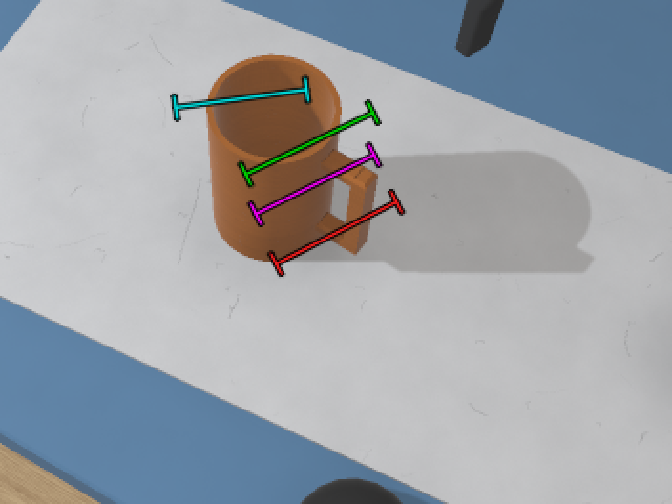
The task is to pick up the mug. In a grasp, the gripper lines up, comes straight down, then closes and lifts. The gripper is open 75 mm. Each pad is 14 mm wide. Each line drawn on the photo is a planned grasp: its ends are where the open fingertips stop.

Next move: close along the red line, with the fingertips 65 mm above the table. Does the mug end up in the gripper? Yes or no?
No
